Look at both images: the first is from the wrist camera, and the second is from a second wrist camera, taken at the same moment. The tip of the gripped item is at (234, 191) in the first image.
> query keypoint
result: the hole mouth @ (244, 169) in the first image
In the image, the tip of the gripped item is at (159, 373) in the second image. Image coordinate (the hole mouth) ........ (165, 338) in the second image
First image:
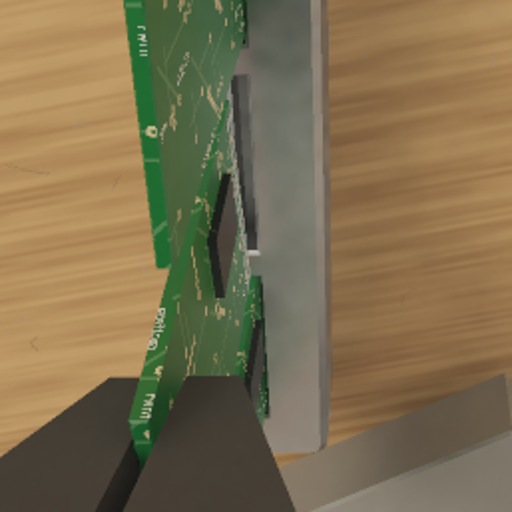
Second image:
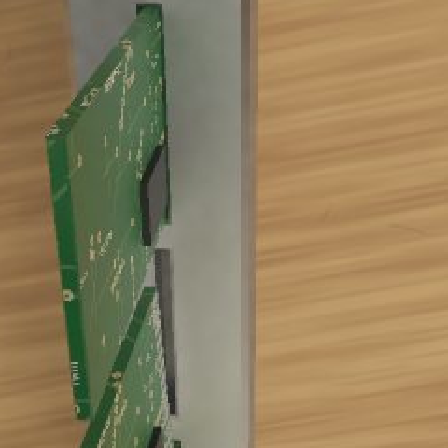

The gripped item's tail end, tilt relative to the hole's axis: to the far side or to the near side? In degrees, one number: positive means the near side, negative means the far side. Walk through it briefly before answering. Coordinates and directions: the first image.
If it were straight, the gripped item would be seen about 35° from end-on
It's seen about 35° from end-on
Its tail end leans 35 - 35 = 0°
Answer: 0

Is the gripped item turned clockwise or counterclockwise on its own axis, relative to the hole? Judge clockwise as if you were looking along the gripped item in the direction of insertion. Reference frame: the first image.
Counterclockwise

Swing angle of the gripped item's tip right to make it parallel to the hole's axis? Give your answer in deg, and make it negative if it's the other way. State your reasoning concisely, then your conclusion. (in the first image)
Tip at (234, 191)
30 mm back along its center line: (199, 357)
If it were straight, that would be at (194, 356)
The difference has a component of 6.0 px right
At about 9.93 px/mm, that's 6.0 / 9.93 = 0.6 mm
Its tail end leans asin(0.6 / 30) = 1° that way, so its tip points left
Answer: 1

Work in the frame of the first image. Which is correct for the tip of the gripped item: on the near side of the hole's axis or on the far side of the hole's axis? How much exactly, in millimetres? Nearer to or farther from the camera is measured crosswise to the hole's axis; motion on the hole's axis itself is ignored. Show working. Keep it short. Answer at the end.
The first image: tip at (234, 191), hole at (244, 169)
The second image: tip at (159, 373), hole at (165, 338)
Let g be the gap along the axis, d the offset away from the first image's camera, and s the offset to the right in the first image
s ≈ -0.6 mm
In the first image it looks 3.0 mm out along the axis: 0.55 g + 0.83 d = 3.0
In the second image it looks 4.7 mm out along the axis: 0.54 g - 0.84 d + 0.02 s = 4.7
Solving: g = 7.1 mm, d = -1.1 mm
Answer: 1.1 mm to the near side
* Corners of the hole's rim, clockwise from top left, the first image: (229, 77), (246, 77), (257, 252), (241, 252)
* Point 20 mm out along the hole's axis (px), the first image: (222, 261)
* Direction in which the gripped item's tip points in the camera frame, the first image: [-0.05, -0.52, 0.85]
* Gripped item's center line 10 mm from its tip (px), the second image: (146, 415)
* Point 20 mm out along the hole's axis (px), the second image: (141, 422)
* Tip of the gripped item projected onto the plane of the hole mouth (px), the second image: (167, 345)
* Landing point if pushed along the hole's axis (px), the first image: (241, 162)
